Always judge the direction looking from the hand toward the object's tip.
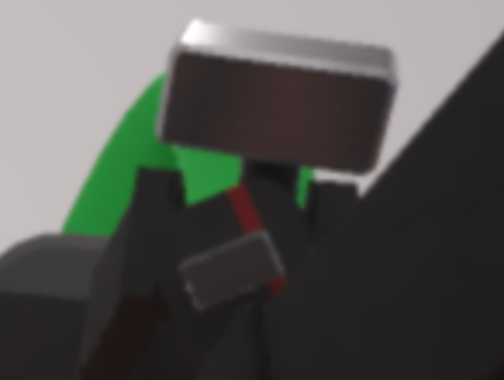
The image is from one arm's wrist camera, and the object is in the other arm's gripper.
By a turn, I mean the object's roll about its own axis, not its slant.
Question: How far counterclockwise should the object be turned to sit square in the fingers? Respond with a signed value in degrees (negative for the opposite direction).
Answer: 29
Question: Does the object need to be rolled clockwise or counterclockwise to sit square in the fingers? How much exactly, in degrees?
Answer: 29° counterclockwise
